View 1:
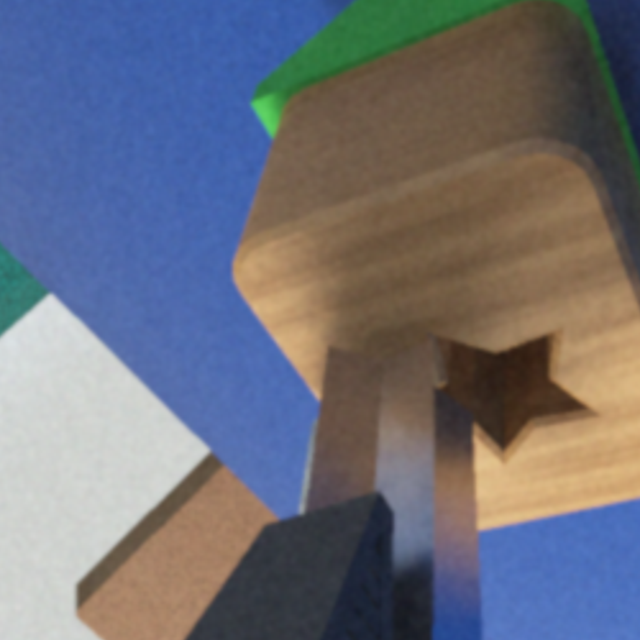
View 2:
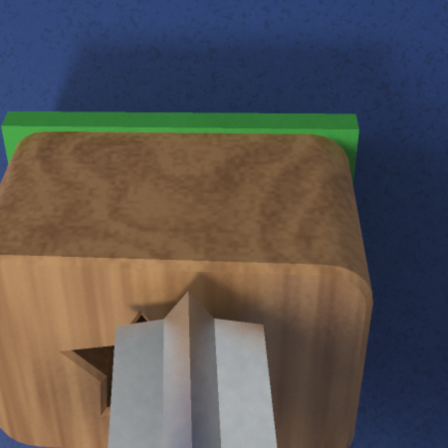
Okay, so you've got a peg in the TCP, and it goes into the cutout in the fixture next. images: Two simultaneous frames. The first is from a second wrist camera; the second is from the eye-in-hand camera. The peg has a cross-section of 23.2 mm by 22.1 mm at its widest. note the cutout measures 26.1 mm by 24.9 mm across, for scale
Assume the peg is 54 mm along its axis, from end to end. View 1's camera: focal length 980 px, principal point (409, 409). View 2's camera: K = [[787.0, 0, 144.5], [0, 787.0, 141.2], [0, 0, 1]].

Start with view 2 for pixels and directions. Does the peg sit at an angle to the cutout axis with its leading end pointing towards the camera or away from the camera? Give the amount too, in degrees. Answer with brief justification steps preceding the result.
Leading end at (189, 340)
10 mm back along its center line: (190, 395)
If it were straight, that would be at (185, 391)
The difference has a component of 3.9 px away from the camera
At about 4.29 px/mm, that's 3.9 / 4.29 = 0.9 mm
Its back end leans asin(0.9 / 10) = 5° that way, so its leading end points towards the camera
So: towards, 5°
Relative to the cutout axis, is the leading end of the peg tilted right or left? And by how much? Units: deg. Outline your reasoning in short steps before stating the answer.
Leading end at (189, 340)
10 mm back along its center line: (190, 395)
If it were straight, that would be at (185, 391)
The difference has a component of 6.0 px right
At about 6.67 px/mm, that's 6.0 / 6.67 = 0.9 mm
Its back end leans asin(0.9 / 10) = 5° that way, so its leading end points left
So: left, 5°
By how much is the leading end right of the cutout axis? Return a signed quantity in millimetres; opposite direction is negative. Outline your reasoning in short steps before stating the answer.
Leading end at (189, 340), cutout at (145, 374)
Gap along the axis ≈ 3.7 mm
Pushed straight in, it lands at (190, 322)
Its miss has a component of 39.2 px right
Scale that way ≈ 5.9 px/mm
Offset = 39.2 / 5.9 = 6.6 mm
So: 6.6
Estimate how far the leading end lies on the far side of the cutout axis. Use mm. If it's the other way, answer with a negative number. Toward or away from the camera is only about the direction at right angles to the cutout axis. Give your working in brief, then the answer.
View 2: leading end at (189, 340), cutout at (145, 374)
View 1: leading end at (389, 398), cutout at (499, 395)
Let g be the gap along the axis, d the offset away from view 2's camera, and s the offset to the right in view 2
s ≈ 6.7 mm
In view 2 it looks -6.2 mm out along the axis: 0.78 g + 0.63 d - 0.02 s = -6.2
In view 1 it looks -15.4 mm across the axis (right is positive): 0.96 d - 0.26 s = -15.4
Solving: g = 3.7 mm, d = -14.2 mm
So: -14.2
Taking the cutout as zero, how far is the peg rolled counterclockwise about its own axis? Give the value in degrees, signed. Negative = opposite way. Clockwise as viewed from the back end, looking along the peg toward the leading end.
-1
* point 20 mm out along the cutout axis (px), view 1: (496, 505)
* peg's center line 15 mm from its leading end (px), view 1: (384, 472)
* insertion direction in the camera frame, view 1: [0.08, -0.73, 0.68]
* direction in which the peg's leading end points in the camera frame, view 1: [0.02, -0.65, 0.76]
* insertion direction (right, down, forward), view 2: [0.11, -0.56, 0.82]
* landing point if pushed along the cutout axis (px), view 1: (391, 380)
